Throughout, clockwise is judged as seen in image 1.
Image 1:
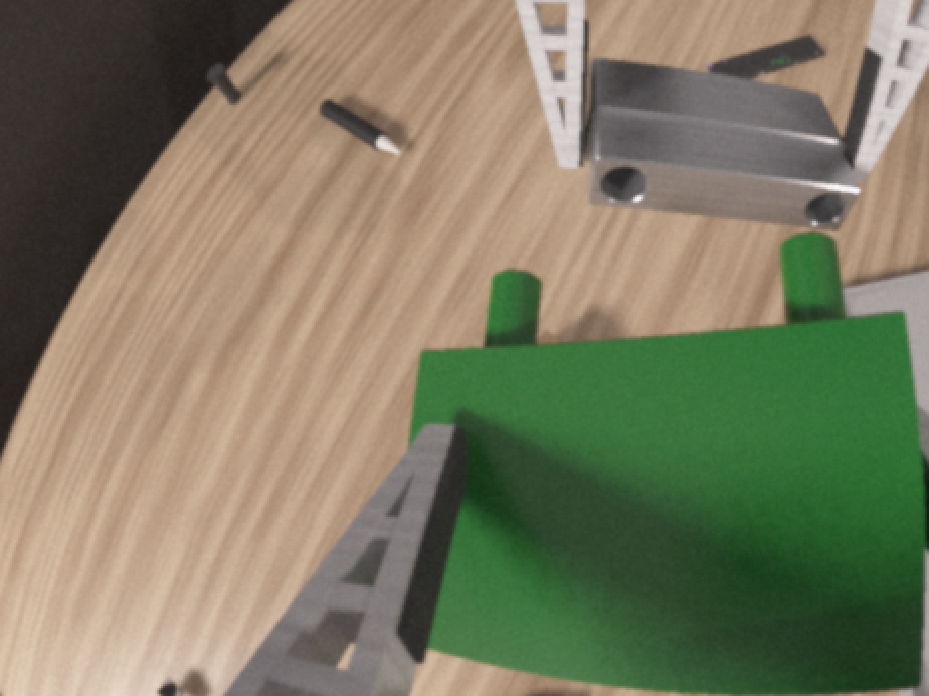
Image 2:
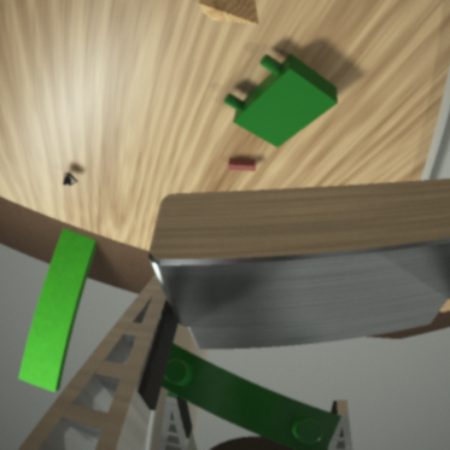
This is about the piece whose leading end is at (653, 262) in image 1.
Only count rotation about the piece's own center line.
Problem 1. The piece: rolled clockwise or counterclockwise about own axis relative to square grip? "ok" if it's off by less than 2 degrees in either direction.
Counterclockwise
